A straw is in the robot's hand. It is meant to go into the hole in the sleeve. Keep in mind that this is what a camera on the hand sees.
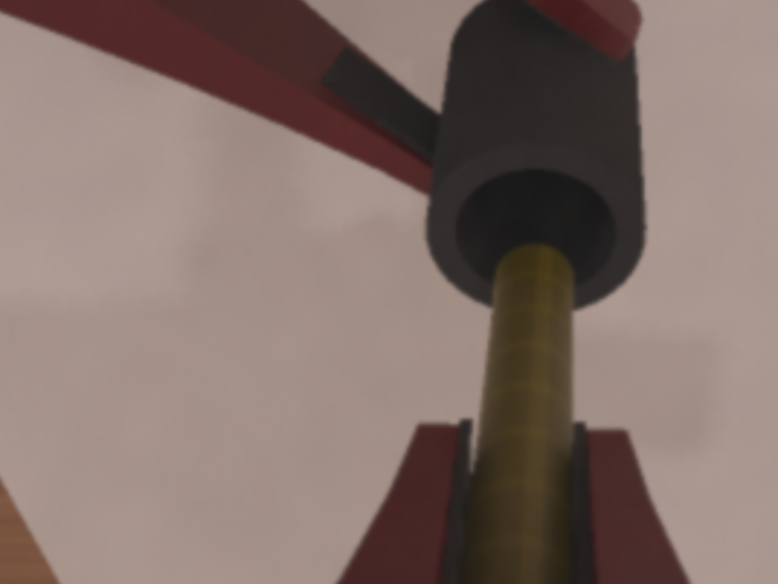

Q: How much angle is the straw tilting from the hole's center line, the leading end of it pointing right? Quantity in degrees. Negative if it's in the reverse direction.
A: 1
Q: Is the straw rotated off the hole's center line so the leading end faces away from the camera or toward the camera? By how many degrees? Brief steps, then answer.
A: If it were straight, the straw would be seen about 41° from end-on
It's seen about 25° from end-on
Its tail end leans 41 - 25 = 16° toward the camera, so its leading end points away from the camera
So: 16° away
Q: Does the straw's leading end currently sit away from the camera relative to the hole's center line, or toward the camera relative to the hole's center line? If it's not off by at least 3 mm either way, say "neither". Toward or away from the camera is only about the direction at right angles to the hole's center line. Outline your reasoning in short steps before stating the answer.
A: Leading end at [534, 280], hole at [535, 233]
Gap along the axis ≈ 5.8 mm
Pushed straight in, it lands at [536, 246]
Its miss has a component of 12.8 px away from the camera
Scale that way ≈ 6.97 px/mm
Offset = 12.8 / 6.97 = 1.8 mm
So: neither
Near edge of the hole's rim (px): [538, 168]
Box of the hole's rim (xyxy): [455, 168, 616, 294]
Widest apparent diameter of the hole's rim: 161 px
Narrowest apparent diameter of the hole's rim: 125 px
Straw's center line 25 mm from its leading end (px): [527, 396]
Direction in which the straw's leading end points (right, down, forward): [0.00, -0.36, 0.93]
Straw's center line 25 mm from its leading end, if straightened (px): [527, 453]
